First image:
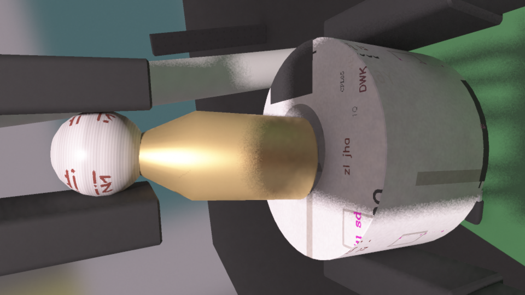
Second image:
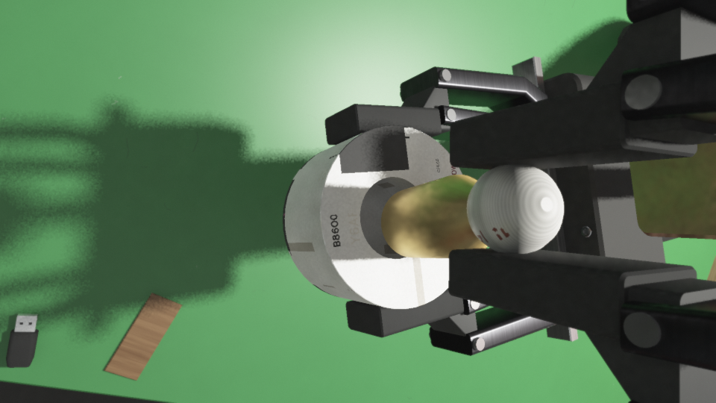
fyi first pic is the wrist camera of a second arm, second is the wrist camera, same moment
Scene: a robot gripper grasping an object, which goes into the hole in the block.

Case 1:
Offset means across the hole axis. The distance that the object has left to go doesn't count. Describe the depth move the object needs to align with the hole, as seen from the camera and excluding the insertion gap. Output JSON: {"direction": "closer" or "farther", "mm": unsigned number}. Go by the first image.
{"direction": "farther", "mm": 4.4}
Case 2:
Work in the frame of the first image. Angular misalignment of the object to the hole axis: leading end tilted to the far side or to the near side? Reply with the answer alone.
Near side
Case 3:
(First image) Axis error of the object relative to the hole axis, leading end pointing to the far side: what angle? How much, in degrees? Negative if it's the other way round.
-9
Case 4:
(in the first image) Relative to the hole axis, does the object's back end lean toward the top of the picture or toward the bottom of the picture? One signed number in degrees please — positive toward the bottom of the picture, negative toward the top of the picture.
-2
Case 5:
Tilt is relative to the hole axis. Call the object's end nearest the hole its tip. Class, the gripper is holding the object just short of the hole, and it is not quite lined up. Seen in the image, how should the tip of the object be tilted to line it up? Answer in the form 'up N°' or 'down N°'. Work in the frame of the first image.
up 2°
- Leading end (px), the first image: (301, 158)
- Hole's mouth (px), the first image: (297, 149)
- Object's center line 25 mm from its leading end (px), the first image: (203, 155)
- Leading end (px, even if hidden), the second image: (412, 223)
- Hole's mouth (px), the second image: (395, 217)
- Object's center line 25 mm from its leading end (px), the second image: (456, 216)
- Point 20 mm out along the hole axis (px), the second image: (437, 213)
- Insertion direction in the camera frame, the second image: [-0.48, 0.09, 0.87]
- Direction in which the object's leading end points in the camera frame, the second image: [-0.33, 0.11, 0.94]
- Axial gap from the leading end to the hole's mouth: 1.8 mm
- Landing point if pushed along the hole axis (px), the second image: (408, 223)
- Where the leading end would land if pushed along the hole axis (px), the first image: (306, 158)
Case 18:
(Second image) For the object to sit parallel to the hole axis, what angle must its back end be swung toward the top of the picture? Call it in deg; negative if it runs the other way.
-2
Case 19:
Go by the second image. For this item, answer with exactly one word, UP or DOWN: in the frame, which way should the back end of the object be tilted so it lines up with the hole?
DOWN
